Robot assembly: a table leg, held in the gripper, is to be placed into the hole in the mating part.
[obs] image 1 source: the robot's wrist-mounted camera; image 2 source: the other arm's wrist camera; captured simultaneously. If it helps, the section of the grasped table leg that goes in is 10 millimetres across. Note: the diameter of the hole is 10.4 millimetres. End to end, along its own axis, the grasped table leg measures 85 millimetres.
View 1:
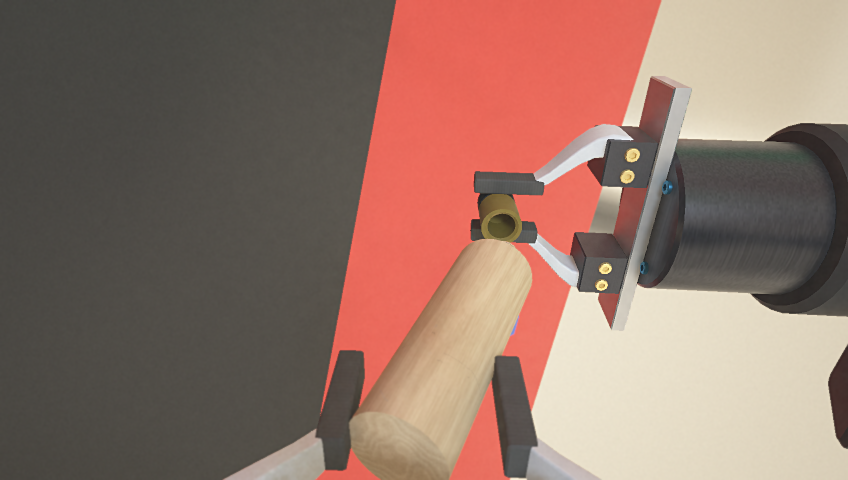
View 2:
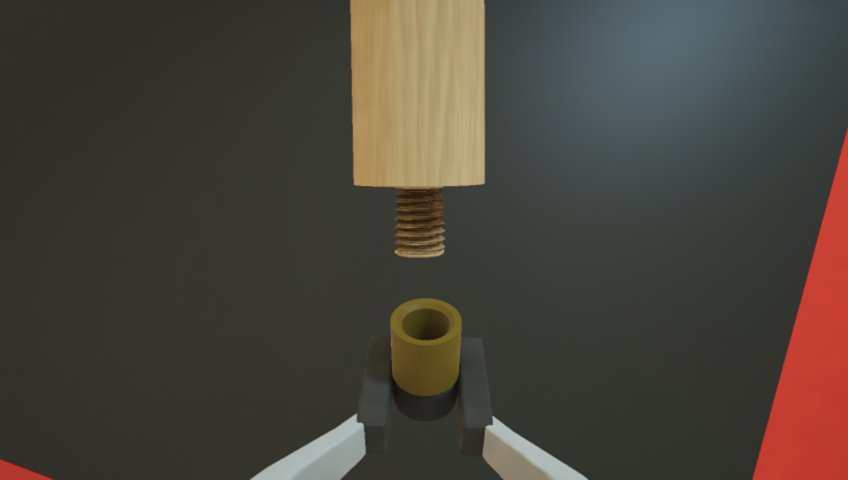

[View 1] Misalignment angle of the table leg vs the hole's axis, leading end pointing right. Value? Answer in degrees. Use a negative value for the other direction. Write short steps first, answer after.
Leading end at (504, 252)
50 mm back along its center line: (455, 344)
If it were straight, that would be at (527, 353)
The difference has a component of 69.1 px left
At about 3.9 px/mm, that's 69.1 / 3.9 = 17.7 mm
Its back end leans asin(17.7 / 50) = 21° that way, so its leading end points right
So: 21
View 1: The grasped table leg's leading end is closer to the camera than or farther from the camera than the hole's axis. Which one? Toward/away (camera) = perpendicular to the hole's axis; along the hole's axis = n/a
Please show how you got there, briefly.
View 1: leading end at (504, 252), hole at (501, 227)
View 2: leading end at (419, 253), hole at (426, 320)
Let g be the gap along the axis, d the offset away from view 1's camera, and s the offset to the right in view 1
s ≈ -1.2 mm
In view 1 it looks 8.7 mm out along the axis: 0.48 g + 0.88 d + 0.01 s = 8.7
In view 2 it looks 13.0 mm out along the axis: 0.76 g - 0.19 d - 0.62 s = 13.0
Solving: g = 16.4 mm, d = 1.0 mm
So: farther
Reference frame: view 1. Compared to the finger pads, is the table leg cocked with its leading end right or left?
right
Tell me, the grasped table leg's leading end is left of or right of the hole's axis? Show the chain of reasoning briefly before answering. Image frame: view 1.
Leading end at (504, 252), hole at (501, 227)
Gap along the axis ≈ 16.4 mm
Pushed straight in, it lands at (499, 230)
Its miss has a component of 3.1 px left
Scale that way ≈ 2.7 px/mm
Offset = 3.1 / 2.7 = 1.1 mm
So: left
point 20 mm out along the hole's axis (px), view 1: (508, 254)
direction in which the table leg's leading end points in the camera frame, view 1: [0.39, -0.46, 0.80]
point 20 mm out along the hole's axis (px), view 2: (427, 239)
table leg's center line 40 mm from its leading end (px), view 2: (417, 39)
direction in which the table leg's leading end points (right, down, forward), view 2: [0.01, 0.99, 0.16]
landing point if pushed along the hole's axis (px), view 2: (419, 317)
